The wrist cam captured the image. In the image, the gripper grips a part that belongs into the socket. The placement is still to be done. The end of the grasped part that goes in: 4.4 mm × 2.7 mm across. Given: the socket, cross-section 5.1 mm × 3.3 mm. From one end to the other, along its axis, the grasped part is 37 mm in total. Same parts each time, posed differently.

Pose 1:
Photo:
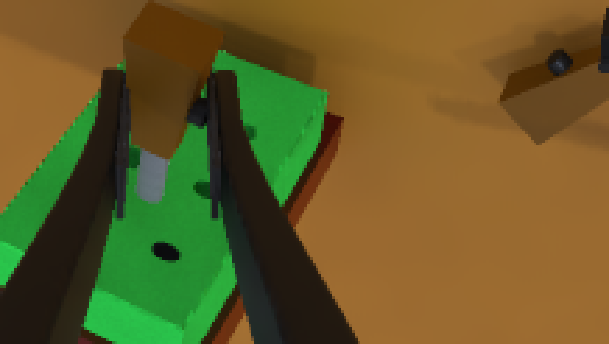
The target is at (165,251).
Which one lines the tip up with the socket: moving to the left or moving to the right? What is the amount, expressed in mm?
Right, 3 mm
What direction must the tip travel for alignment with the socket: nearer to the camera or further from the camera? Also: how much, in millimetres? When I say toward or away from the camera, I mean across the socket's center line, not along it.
Nearer, 2 mm
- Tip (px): (148,194)

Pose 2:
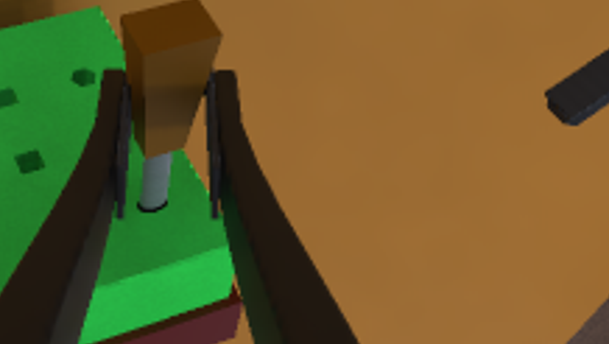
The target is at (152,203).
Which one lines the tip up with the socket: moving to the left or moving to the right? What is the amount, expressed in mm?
0 mm
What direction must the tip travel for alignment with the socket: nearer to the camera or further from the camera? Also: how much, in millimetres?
0 mm
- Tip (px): (153,201)

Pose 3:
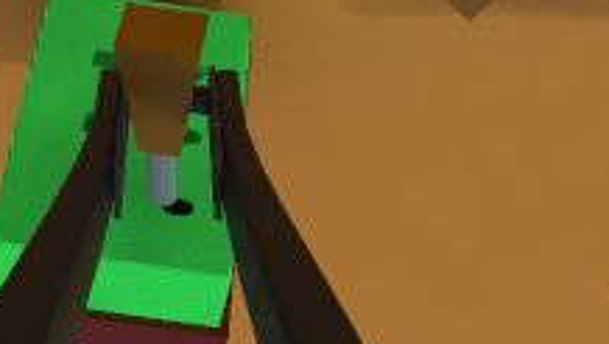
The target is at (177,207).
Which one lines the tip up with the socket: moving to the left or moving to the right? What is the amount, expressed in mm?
Right, 3 mm
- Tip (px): (161,198)

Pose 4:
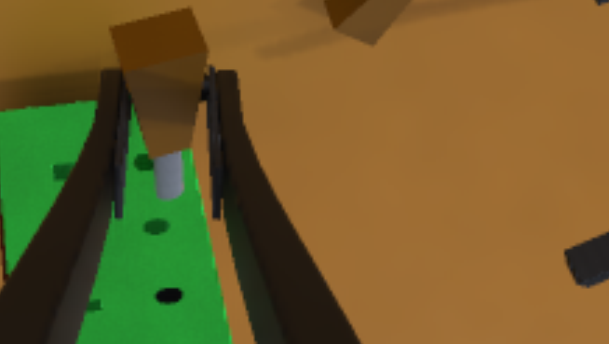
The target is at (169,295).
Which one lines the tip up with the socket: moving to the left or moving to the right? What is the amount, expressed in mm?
0 mm
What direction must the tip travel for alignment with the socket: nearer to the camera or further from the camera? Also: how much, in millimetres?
Nearer, 3 mm
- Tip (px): (170,192)

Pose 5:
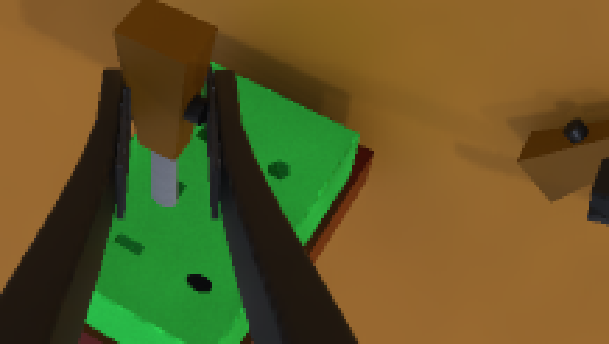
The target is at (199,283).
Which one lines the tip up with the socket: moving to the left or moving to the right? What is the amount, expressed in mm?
Right, 6 mm
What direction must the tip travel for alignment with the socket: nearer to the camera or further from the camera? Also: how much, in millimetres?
Further, 2 mm
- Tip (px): (163,198)

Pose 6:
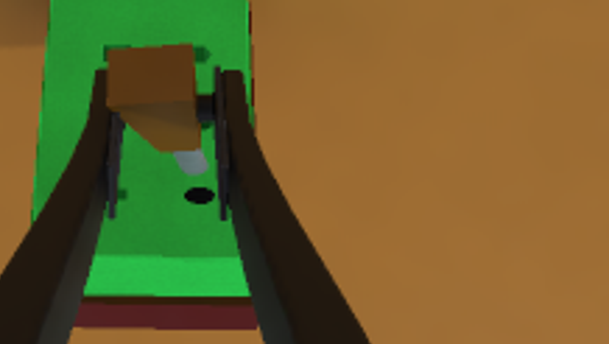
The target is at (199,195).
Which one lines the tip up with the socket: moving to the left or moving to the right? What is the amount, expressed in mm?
Right, 1 mm
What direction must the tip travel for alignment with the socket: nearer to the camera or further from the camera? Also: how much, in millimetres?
Further, 1 mm
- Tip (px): (194,167)

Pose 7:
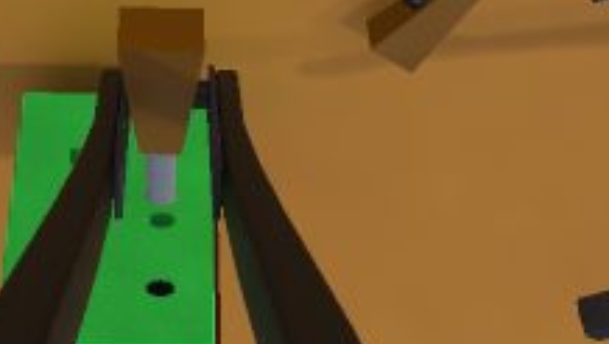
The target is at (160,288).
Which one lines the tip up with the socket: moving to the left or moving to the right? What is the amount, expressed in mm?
0 mm
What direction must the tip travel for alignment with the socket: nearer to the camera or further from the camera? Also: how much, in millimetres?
0 mm
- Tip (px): (160,198)

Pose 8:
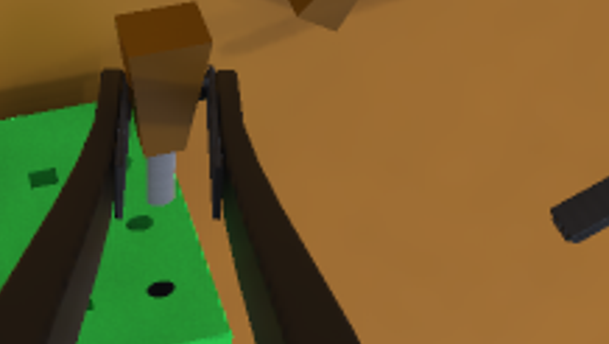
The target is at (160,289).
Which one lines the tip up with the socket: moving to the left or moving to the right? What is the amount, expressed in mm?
0 mm
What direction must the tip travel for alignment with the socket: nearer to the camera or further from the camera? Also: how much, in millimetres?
0 mm
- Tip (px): (160,199)
